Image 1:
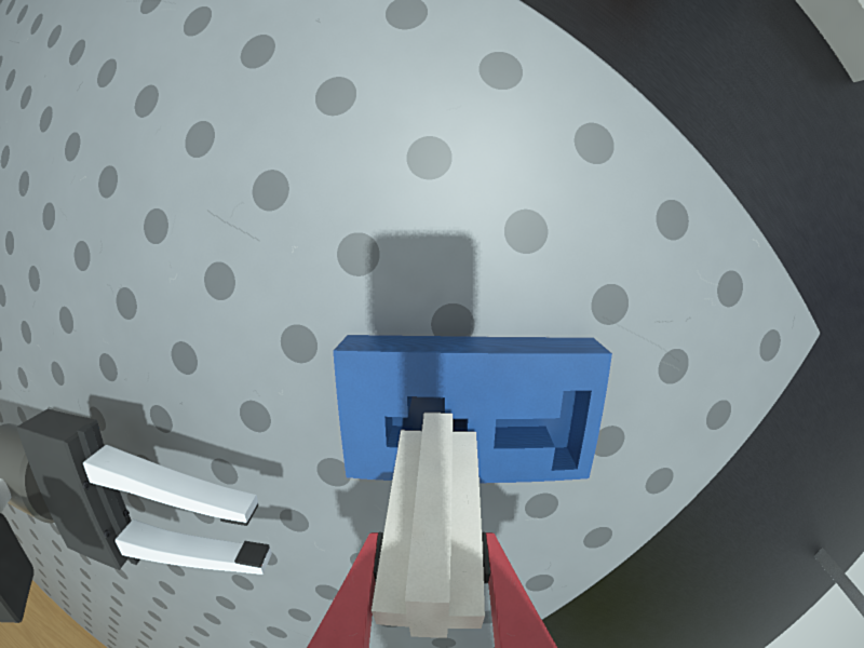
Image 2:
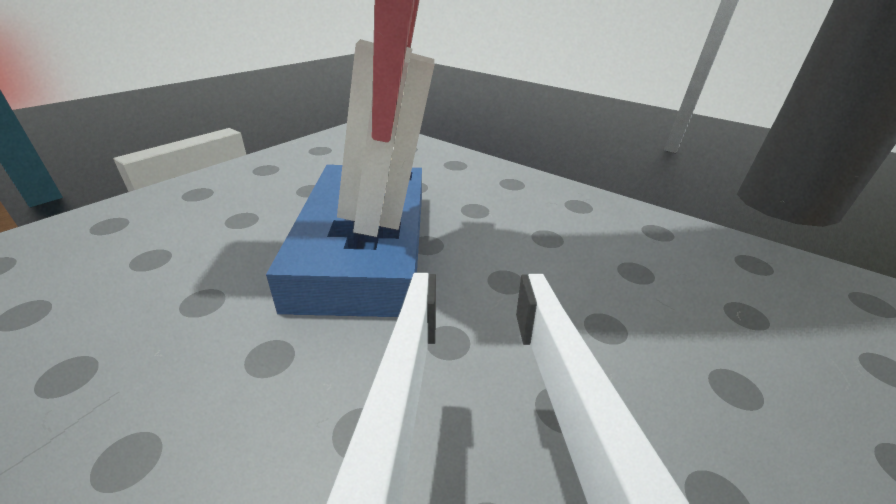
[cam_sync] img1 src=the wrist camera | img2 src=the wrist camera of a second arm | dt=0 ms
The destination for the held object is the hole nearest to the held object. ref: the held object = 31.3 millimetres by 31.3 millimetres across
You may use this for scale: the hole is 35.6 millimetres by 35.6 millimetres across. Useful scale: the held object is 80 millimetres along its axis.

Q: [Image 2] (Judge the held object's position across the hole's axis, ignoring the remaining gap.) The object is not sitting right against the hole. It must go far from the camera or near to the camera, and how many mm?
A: Near to the camera, by 5.0 mm.
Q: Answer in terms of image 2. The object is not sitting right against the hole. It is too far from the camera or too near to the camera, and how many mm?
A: Too far from the camera, by 5.0 mm.
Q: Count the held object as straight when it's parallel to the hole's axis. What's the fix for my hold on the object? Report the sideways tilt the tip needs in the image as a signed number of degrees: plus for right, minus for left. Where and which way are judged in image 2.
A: 11.3°
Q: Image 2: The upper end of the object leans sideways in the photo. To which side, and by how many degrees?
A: Right, 11.3°
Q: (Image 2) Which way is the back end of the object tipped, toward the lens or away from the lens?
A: Toward the lens
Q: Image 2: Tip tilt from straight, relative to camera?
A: 2.2° away from the camera.
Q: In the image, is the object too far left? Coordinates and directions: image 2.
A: No
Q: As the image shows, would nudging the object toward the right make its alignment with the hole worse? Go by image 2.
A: Yes
